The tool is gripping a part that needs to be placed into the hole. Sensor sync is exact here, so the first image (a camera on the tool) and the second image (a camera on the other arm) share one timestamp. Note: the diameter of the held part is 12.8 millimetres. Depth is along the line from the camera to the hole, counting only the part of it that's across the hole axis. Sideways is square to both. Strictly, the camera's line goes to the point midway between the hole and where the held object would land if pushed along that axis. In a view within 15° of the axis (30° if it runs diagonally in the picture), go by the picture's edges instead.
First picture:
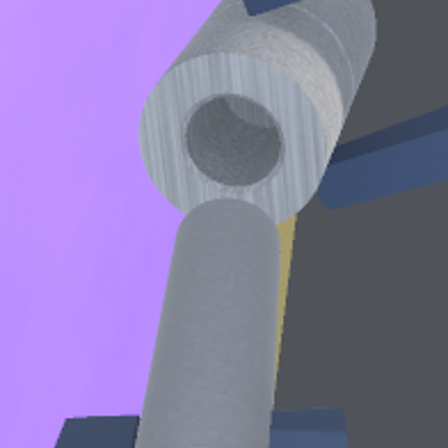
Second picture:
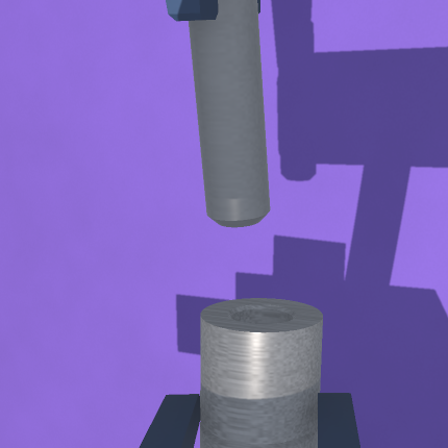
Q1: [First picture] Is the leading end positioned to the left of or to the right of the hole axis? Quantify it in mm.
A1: 5 mm right

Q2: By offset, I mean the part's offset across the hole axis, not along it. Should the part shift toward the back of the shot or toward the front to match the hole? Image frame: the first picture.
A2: Toward the front

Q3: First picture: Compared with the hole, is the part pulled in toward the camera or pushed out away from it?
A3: Pushed out

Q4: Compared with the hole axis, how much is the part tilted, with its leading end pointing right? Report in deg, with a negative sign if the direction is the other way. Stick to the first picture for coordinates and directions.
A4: -9

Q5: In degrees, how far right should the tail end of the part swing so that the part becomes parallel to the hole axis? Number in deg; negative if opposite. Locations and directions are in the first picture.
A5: -9
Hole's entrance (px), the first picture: [231, 144]
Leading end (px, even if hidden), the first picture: [228, 238]
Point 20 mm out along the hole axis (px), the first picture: [194, 207]
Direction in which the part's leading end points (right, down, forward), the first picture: [0.00, -0.36, 0.93]
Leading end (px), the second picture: [239, 220]
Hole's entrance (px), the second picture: [262, 313]
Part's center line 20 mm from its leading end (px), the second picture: [231, 121]
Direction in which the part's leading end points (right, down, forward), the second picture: [0.04, 0.94, 0.33]
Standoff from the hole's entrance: 20 mm
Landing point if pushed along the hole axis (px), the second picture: [237, 316]
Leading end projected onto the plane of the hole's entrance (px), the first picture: [262, 171]

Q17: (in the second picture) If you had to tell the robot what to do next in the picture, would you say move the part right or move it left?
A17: I'd say move it right.

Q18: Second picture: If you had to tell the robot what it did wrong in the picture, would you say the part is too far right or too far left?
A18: I'd say it's too far left.
